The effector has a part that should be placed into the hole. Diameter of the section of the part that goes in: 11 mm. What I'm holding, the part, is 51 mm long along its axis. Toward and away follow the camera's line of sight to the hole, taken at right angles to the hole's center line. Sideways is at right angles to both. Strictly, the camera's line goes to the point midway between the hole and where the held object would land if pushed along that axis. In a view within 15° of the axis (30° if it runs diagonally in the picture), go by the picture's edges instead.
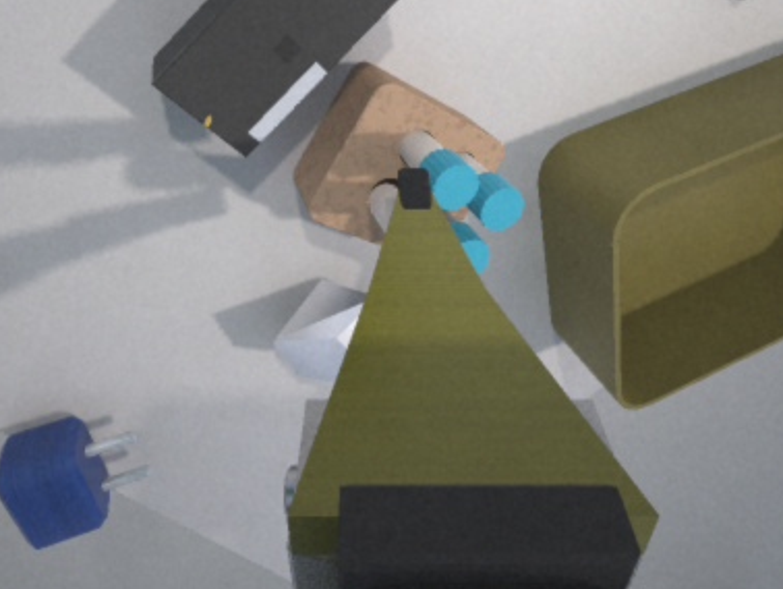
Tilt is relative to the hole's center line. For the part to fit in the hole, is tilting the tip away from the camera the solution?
No
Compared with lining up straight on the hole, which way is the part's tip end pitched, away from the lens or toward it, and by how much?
Away from the lens, 12°
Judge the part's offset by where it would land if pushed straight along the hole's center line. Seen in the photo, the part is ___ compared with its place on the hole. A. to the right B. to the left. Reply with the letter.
B
